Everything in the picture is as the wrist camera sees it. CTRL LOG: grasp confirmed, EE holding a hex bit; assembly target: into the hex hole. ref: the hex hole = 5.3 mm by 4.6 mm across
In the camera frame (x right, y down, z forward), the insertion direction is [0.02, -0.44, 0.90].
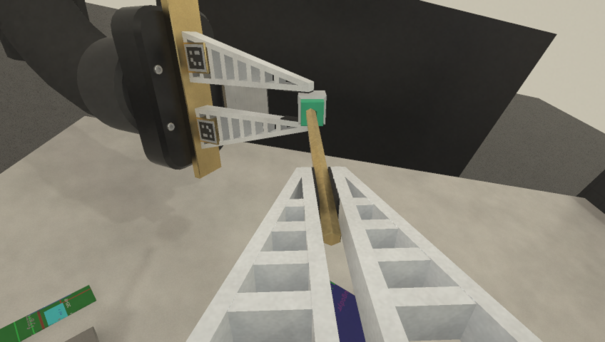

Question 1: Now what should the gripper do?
Swing the hex bit's rear end 3 degrees to the left and 8 degrees toward the top of the picture, pivoting on its leading end. Move the hex bit 1.0 mm to the right and 3.6 mm toward the bottom of the picture. Then push it straight in.
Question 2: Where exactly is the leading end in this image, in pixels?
(310, 113)
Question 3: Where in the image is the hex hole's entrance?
(312, 114)
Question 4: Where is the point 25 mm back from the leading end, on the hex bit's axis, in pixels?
(314, 138)
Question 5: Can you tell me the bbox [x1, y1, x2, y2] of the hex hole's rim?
[307, 109, 316, 119]
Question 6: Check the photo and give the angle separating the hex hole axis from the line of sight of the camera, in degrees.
14 degrees
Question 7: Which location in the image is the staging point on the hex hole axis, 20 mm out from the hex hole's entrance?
(312, 126)
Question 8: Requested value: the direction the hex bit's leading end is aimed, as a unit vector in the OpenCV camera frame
[-0.03, -0.56, 0.83]
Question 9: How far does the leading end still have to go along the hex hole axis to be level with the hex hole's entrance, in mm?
Hard to tell from nearly end-on: probably 0 to 15 mm. A look from the side would help.
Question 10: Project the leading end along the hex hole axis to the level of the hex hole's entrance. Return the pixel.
(310, 106)
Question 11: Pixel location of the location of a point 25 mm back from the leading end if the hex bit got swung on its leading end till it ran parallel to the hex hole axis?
(311, 130)
